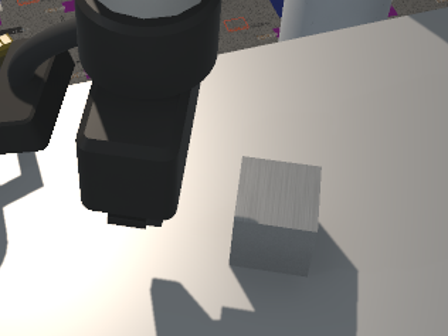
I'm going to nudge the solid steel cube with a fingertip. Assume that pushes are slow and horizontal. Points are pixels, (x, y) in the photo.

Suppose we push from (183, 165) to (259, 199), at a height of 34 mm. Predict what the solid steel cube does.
It slides along with almost no turn.
